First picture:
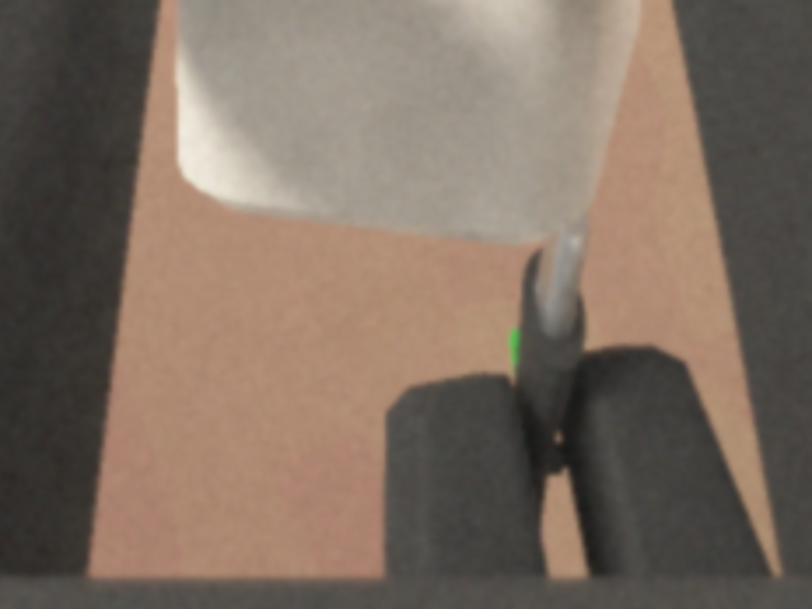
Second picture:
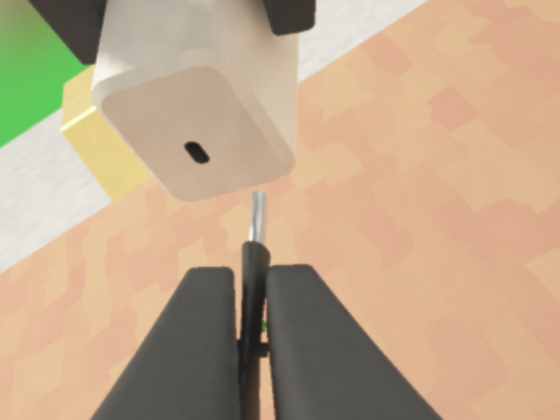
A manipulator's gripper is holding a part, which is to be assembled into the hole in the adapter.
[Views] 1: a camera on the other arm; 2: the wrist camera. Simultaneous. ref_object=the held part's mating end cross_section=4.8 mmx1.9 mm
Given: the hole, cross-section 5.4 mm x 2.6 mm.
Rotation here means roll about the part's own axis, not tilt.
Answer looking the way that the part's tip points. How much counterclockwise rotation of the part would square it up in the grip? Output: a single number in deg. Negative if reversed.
-10
